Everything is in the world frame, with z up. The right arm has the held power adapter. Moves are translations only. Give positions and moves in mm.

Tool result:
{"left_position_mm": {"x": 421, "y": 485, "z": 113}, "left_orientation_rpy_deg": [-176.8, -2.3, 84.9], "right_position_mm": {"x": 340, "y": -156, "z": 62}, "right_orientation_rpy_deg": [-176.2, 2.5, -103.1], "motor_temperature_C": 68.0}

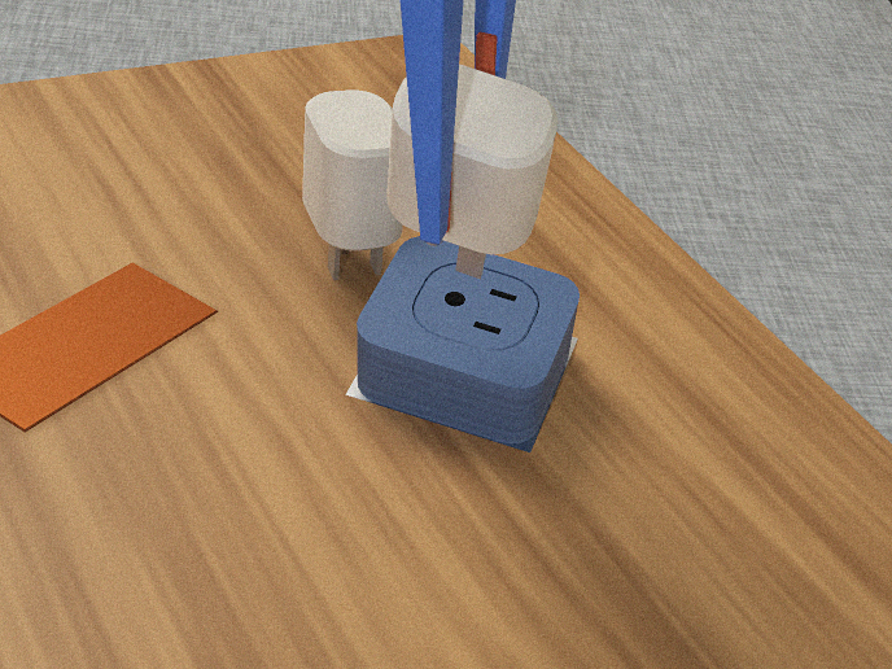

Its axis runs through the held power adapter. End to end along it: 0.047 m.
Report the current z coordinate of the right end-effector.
62 mm
